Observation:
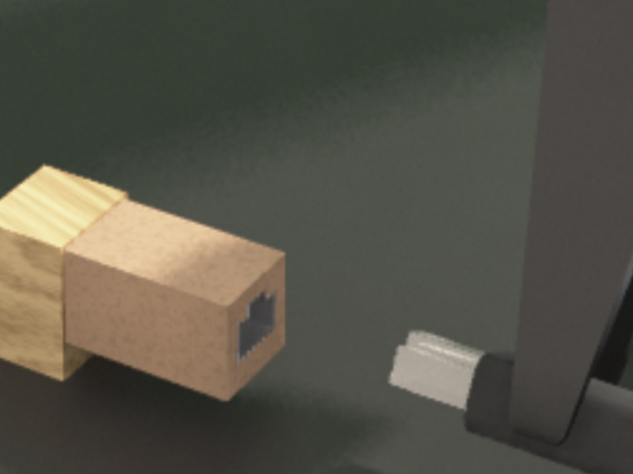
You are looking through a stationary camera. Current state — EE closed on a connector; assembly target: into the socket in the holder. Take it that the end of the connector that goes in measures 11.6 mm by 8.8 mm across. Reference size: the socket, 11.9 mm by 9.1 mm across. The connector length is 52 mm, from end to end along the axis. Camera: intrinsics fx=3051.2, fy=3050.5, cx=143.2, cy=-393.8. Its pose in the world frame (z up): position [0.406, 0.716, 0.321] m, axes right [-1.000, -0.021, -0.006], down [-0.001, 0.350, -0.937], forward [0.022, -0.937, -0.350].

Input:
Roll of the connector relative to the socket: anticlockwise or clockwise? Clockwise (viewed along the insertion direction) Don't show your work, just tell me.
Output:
clockwise
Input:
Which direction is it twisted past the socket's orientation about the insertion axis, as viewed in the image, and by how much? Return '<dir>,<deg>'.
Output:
clockwise,28
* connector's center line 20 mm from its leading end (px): (512, 399)
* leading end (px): (406, 362)
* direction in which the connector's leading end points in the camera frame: [-0.85, -0.18, 0.50]
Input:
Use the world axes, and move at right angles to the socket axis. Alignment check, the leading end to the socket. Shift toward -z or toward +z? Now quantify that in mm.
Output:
-z, 0.1 mm
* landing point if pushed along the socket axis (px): (268, 314)
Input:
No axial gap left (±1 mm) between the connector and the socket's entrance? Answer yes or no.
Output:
no
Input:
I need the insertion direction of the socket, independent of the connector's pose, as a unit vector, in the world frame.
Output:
[0.85, -0.52, 0.00]
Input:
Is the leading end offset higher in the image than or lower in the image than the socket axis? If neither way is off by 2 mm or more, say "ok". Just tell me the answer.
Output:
higher
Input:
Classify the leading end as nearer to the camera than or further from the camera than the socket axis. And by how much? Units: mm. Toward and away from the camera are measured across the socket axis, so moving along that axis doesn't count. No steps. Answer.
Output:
further, 3.2 mm
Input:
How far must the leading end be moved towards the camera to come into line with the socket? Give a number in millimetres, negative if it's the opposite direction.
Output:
3.2
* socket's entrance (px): (256, 326)
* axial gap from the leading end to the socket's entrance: 27.3 mm
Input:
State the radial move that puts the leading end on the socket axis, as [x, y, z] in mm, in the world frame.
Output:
[2.1, 3.5, -0.1]
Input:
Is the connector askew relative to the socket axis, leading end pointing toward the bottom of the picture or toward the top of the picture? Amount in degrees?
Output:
0°
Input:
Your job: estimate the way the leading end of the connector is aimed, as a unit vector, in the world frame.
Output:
[0.86, -0.51, 0.00]
